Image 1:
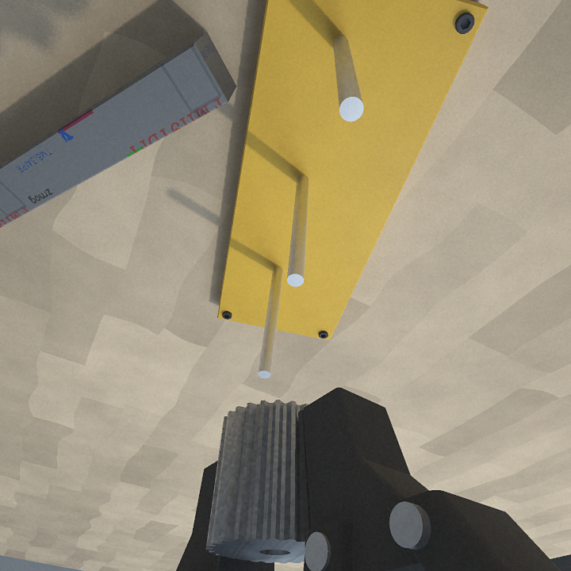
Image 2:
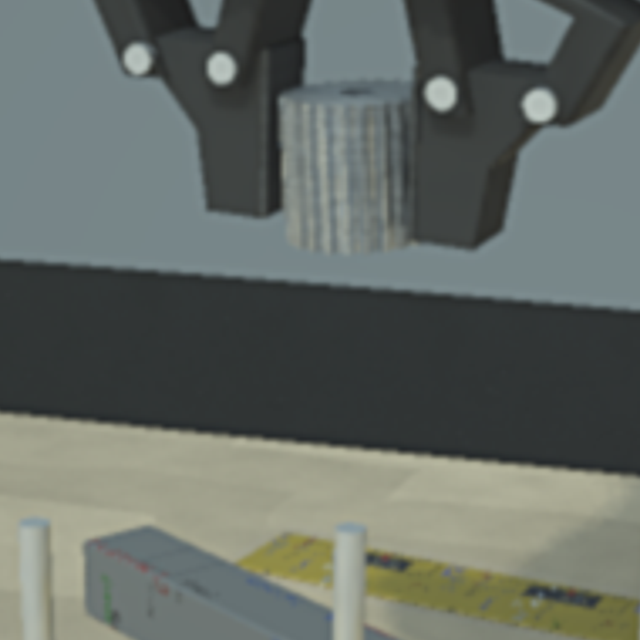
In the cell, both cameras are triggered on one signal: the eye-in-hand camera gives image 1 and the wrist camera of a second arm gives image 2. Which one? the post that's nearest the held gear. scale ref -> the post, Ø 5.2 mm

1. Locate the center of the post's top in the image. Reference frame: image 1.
(295, 280)
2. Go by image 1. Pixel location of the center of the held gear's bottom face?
(279, 425)
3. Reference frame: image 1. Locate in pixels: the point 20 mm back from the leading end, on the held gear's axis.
(275, 534)
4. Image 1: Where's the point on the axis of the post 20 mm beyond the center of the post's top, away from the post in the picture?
(291, 329)
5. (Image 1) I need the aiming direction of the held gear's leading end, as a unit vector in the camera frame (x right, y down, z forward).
[0.02, -0.73, 0.68]
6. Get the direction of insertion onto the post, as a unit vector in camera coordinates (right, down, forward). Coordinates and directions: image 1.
[0.07, -0.67, 0.74]
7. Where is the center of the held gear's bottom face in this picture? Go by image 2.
(362, 234)
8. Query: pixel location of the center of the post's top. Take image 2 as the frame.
(350, 528)
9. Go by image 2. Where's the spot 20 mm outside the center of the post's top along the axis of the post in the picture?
(353, 409)
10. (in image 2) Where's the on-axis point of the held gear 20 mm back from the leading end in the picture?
(358, 109)
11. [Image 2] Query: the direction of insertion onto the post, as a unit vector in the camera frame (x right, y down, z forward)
[-0.05, 0.96, 0.28]
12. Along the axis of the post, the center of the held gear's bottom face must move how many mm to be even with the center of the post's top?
48.1 mm
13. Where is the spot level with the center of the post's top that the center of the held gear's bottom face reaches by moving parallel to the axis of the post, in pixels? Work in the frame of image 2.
(354, 525)
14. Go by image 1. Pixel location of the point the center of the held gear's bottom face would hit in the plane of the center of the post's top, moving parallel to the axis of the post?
(291, 277)
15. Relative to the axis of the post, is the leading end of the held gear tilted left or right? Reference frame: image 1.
Left
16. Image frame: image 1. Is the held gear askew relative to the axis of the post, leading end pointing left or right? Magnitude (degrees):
Left, 3°
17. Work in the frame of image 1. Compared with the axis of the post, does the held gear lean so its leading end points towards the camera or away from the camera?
Towards
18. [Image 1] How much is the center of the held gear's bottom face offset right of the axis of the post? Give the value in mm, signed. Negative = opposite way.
-1.1
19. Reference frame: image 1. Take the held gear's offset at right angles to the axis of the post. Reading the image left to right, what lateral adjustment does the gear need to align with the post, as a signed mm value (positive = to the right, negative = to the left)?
+1.1 mm
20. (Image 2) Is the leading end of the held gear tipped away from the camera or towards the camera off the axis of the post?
Away
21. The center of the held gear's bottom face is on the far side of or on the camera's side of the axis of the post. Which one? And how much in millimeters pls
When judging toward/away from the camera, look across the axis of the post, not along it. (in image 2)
Far side, 1.3 mm
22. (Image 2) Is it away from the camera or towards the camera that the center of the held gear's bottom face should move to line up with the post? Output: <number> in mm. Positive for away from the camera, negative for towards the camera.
-1.3
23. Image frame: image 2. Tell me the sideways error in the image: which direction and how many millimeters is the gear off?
Right, 0.7 mm
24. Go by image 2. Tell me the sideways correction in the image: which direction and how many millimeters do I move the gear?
Left, 0.7 mm
